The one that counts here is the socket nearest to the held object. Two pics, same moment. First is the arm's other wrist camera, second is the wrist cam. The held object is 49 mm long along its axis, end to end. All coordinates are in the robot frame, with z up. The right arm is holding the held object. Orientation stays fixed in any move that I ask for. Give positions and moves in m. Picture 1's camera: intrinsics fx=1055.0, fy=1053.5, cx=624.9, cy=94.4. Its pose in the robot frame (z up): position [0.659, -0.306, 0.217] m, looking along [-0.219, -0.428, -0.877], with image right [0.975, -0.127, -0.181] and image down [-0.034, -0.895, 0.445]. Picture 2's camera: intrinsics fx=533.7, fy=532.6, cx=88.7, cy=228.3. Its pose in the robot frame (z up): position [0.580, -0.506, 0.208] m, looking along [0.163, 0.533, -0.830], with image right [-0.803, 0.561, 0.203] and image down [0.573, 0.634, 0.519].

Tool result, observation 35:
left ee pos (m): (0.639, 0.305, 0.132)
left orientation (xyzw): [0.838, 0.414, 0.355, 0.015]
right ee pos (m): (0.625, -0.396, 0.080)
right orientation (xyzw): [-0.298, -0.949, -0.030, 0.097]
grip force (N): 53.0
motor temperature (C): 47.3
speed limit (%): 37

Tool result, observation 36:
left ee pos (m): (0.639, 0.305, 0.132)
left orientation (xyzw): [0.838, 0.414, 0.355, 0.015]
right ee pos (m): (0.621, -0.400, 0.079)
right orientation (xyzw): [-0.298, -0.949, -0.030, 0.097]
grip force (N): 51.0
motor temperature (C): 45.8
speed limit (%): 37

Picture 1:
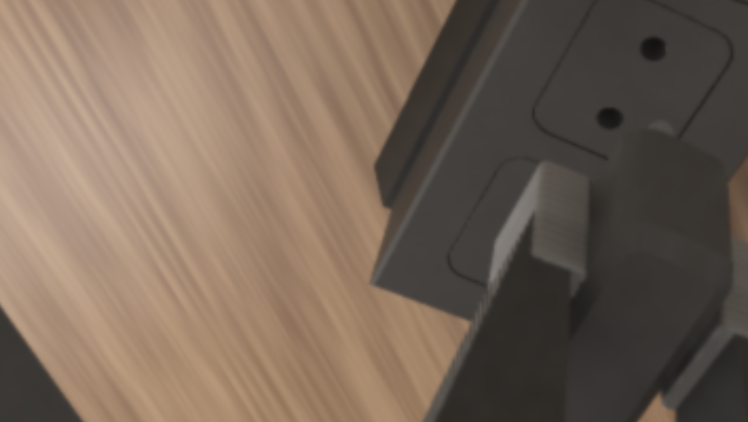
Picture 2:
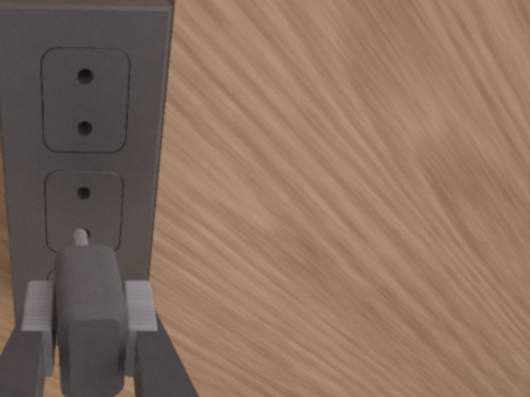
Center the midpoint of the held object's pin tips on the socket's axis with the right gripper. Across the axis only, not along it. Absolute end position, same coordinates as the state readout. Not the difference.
(0.620, -0.399, 0.079)

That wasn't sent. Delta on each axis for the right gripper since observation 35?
(-0.004, -0.004, -0.001)

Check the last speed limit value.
37%

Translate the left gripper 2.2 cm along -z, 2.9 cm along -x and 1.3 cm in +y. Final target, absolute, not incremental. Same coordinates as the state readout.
(0.610, 0.318, 0.110)
